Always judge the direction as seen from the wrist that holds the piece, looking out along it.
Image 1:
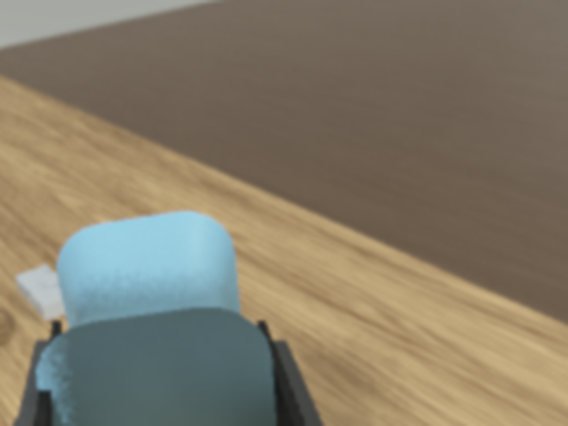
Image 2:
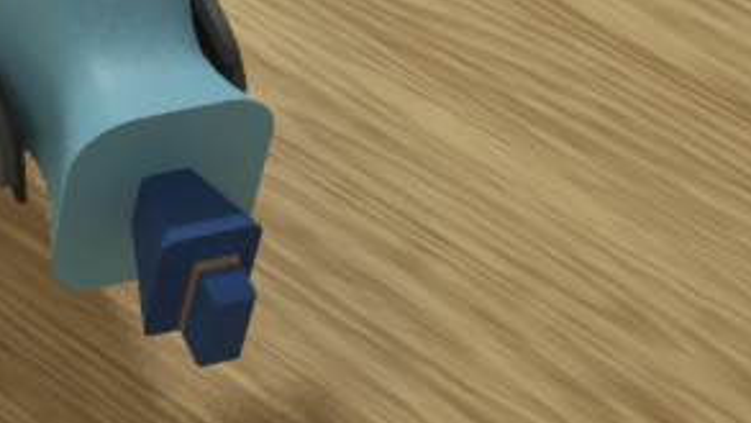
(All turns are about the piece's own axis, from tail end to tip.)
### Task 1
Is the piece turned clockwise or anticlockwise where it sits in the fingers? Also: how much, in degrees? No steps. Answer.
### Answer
anticlockwise, 9 deg

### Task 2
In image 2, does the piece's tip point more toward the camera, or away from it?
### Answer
toward

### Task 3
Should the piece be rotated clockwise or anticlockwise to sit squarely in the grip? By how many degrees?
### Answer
clockwise, 9 deg
